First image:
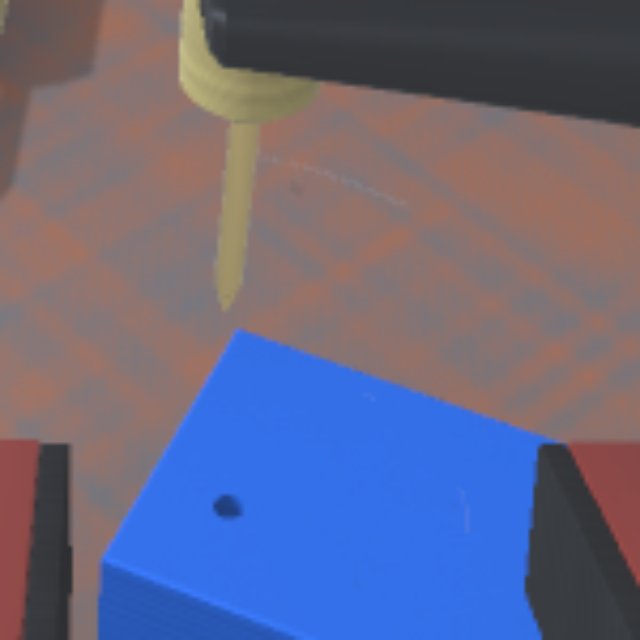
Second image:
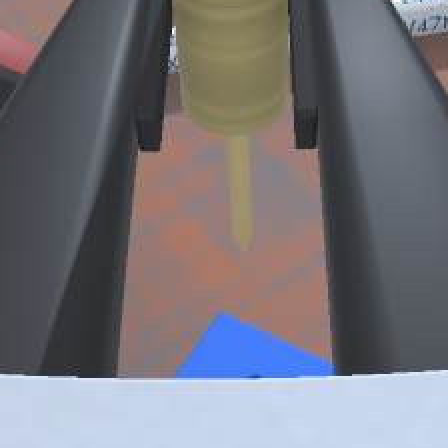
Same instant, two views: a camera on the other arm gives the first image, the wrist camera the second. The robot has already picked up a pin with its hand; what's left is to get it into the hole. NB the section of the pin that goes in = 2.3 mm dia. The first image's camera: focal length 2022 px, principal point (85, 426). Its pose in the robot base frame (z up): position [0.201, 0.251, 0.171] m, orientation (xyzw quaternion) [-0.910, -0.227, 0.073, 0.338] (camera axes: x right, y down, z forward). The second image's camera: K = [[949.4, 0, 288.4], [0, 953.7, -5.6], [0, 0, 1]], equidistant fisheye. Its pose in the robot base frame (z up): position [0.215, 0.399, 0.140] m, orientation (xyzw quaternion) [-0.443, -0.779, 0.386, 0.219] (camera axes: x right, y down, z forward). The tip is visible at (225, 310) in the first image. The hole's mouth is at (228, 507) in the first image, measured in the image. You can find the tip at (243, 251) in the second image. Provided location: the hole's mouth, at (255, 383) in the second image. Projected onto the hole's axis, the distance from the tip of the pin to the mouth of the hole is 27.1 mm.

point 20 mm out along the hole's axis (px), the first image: (246, 361)
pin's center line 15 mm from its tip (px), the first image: (239, 175)
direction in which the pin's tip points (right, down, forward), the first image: [-0.02, 0.65, 0.76]
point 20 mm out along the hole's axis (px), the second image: (250, 302)
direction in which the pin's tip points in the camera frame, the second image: [0.00, 0.80, 0.61]
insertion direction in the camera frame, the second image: [0.00, 0.80, 0.61]
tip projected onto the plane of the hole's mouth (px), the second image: (250, 368)
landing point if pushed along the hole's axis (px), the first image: (204, 513)
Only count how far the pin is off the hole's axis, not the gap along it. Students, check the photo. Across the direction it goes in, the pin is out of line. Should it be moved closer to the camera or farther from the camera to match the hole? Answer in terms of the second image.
Closer
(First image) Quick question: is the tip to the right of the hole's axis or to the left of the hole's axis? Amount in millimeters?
2.2 mm left
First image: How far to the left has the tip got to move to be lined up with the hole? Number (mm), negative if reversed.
-2.2
